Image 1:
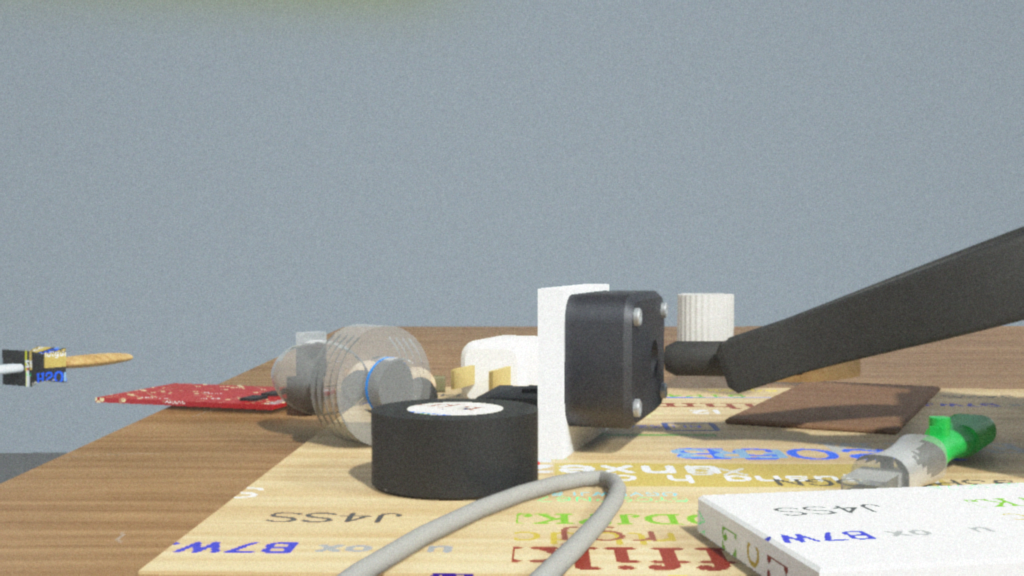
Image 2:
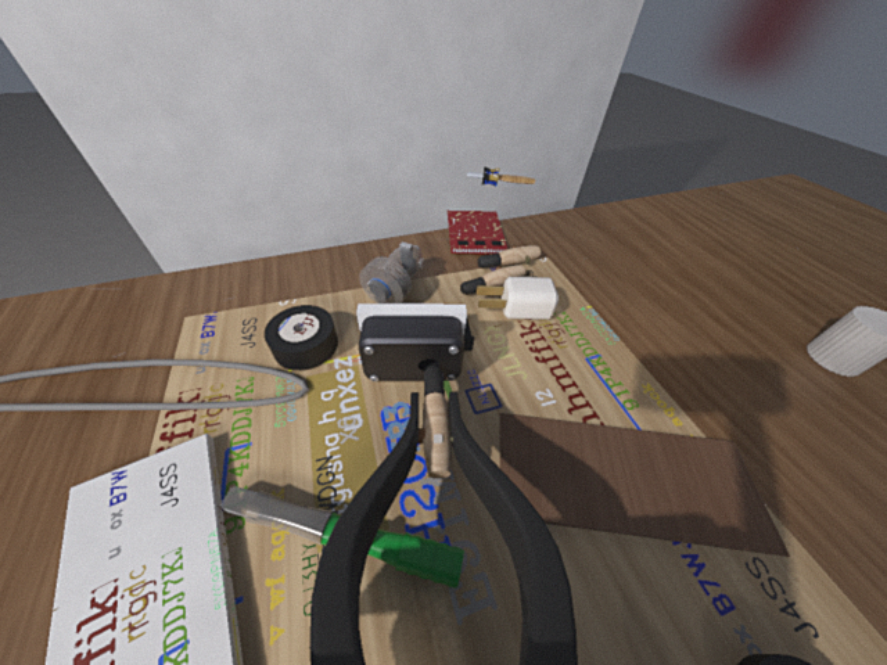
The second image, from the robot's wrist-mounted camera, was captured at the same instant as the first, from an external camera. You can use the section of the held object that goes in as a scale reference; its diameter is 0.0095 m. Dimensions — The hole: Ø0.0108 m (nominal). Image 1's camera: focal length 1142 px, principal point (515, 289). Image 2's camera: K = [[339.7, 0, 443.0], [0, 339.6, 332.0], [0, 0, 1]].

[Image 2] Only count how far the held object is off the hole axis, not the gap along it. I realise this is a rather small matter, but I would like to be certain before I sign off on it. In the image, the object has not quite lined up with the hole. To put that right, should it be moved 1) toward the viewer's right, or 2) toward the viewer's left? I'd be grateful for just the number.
2
